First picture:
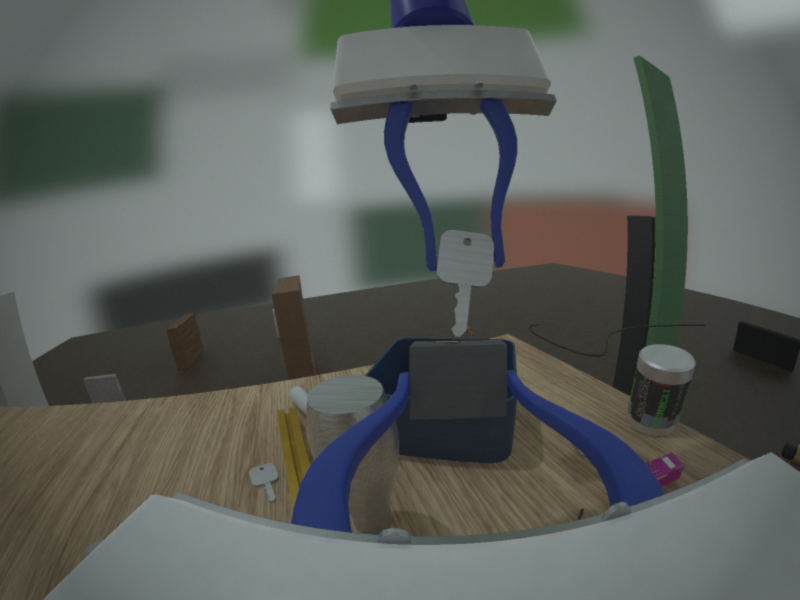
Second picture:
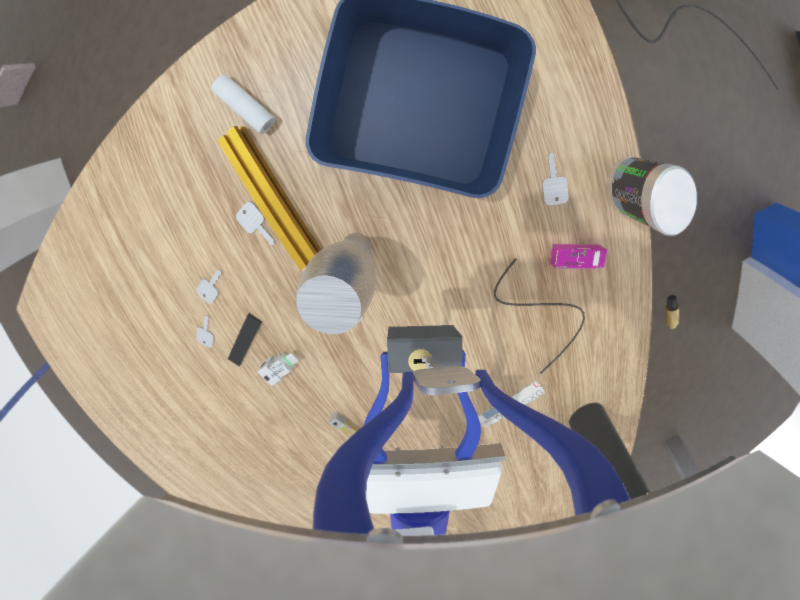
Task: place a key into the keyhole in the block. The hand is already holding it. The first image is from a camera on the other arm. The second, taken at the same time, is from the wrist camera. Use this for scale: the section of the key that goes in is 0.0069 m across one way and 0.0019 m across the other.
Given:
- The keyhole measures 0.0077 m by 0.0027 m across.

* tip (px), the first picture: (457, 336)
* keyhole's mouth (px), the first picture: (451, 341)
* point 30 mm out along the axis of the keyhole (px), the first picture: (449, 271)
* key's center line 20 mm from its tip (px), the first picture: (462, 290)
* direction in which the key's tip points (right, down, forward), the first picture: [-0.13, 0.98, -0.15]
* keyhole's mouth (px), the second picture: (420, 361)
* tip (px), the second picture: (426, 357)
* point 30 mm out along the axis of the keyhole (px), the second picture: (425, 382)
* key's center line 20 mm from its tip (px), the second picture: (436, 368)
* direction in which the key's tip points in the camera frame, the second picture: [-0.16, -0.08, 0.98]
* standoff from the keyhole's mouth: 2 mm
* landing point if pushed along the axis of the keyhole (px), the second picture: (426, 356)
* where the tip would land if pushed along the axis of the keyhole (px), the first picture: (457, 341)
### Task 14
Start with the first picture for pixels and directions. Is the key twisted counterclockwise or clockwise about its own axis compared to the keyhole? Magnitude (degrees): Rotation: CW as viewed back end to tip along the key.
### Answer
0°
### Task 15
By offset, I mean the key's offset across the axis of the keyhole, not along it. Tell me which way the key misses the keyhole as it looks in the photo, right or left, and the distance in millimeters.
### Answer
Right, 3 millimeters
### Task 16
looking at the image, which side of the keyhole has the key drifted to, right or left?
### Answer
right
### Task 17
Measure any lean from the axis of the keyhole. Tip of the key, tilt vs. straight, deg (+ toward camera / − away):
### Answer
3°
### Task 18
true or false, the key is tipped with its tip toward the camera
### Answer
true
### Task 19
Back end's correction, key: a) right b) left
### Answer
b
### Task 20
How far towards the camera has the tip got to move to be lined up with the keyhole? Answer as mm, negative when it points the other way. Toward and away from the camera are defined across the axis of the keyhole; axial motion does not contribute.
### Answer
3
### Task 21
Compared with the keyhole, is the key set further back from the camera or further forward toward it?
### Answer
Further back
